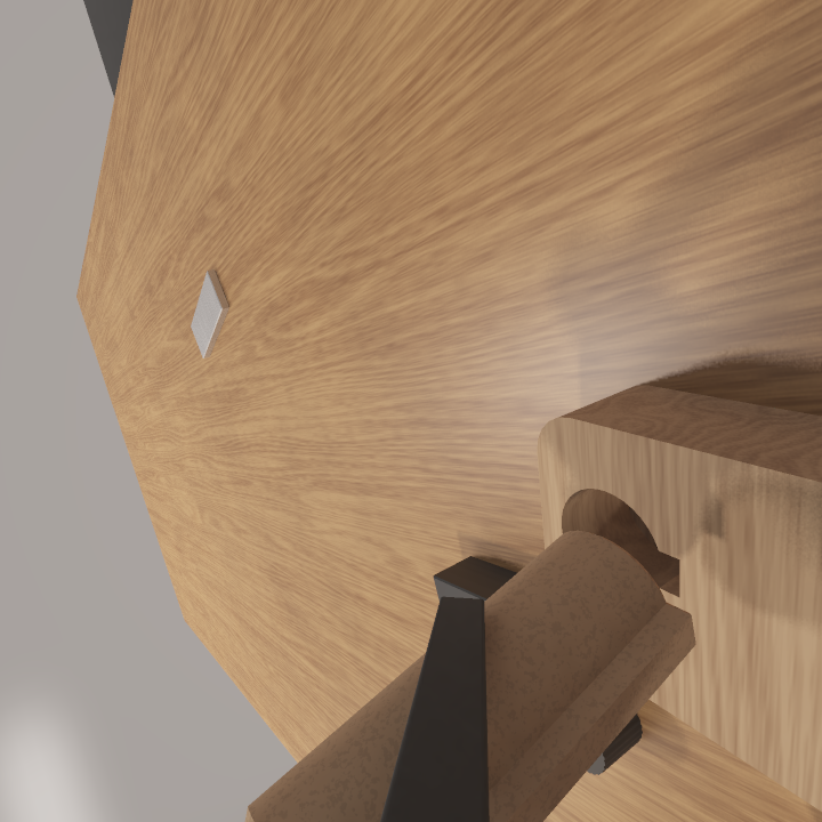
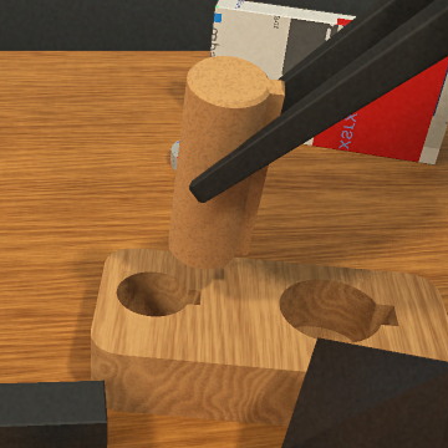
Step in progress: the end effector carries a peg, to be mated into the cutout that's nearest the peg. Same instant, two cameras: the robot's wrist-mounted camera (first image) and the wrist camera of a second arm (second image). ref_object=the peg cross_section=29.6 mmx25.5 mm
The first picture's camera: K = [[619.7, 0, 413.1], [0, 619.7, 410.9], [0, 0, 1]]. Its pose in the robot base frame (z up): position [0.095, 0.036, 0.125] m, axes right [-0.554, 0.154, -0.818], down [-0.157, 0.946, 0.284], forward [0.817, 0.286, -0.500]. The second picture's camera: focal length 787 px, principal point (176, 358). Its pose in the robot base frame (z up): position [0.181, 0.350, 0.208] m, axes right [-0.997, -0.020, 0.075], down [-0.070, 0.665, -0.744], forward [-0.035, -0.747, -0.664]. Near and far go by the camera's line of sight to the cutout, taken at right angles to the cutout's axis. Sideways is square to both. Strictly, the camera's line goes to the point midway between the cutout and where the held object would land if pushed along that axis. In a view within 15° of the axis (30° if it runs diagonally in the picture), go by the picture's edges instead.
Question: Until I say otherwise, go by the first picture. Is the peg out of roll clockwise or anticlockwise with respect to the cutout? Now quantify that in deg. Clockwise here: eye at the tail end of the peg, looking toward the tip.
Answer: 0 degrees

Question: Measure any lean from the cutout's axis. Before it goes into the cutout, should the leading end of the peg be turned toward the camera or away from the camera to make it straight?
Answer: away

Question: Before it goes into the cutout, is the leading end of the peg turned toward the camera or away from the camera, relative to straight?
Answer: toward

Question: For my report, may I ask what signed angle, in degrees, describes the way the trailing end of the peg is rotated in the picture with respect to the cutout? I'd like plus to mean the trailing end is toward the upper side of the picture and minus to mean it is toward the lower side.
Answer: -9°

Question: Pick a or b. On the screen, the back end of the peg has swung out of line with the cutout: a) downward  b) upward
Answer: a
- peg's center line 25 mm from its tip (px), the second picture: (210, 194)
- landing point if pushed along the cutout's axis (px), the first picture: (673, 545)

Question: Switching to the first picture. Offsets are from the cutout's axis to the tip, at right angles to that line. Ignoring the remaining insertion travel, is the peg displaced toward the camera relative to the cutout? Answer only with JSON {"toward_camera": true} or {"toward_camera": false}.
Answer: {"toward_camera": true}
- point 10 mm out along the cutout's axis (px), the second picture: (154, 271)
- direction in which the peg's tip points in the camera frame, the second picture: [-0.09, 0.59, 0.80]
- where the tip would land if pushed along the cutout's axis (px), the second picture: (197, 286)
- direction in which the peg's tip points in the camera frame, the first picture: [0.76, -0.47, 0.45]
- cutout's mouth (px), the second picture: (153, 293)
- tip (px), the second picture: (202, 246)
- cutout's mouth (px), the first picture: (607, 546)
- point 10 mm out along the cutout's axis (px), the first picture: (577, 564)
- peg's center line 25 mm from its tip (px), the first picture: (521, 673)
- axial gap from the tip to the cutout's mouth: 18.5 mm
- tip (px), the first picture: (612, 584)
